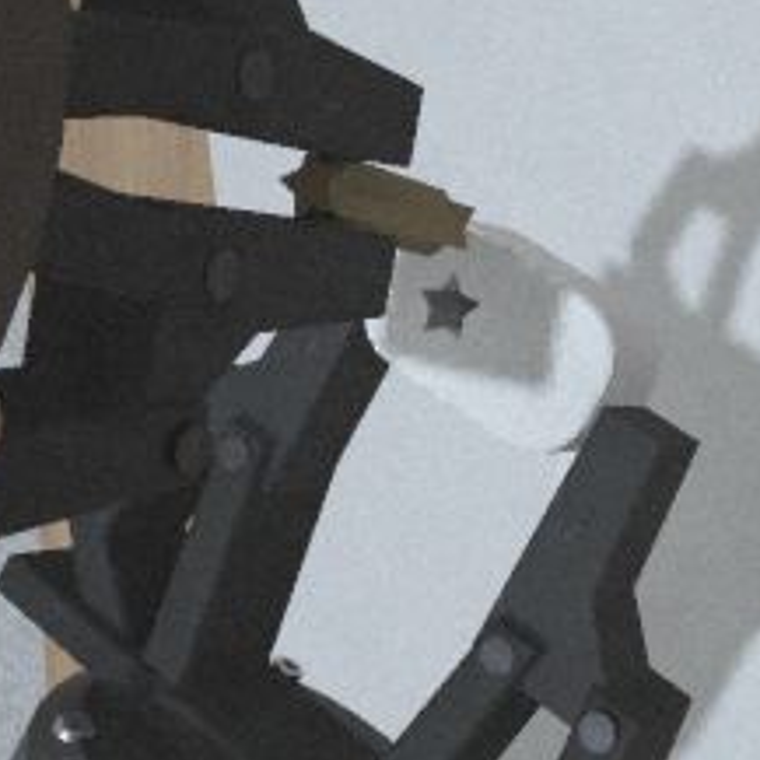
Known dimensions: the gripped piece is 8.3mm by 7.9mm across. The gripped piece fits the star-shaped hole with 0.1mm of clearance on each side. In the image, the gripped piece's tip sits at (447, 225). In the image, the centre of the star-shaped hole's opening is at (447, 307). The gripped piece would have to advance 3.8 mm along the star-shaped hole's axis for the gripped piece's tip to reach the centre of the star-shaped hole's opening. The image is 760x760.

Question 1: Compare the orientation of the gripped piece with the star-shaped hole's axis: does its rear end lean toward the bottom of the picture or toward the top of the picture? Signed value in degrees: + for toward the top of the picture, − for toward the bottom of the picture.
+2.4
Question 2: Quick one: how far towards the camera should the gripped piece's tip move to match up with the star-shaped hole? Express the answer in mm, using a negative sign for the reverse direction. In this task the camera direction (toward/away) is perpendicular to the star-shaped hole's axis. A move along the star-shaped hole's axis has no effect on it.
0
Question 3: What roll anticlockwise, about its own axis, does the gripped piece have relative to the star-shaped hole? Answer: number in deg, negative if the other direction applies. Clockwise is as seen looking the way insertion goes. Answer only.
+19.4
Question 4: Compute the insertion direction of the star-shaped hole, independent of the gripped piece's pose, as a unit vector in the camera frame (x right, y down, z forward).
[0.40, 0.06, 0.91]
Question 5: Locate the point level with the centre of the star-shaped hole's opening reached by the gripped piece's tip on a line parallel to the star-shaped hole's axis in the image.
(463, 228)
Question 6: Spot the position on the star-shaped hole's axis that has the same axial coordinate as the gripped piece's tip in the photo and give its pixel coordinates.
(432, 305)
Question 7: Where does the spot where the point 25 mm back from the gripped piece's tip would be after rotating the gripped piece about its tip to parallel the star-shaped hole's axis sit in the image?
(330, 201)
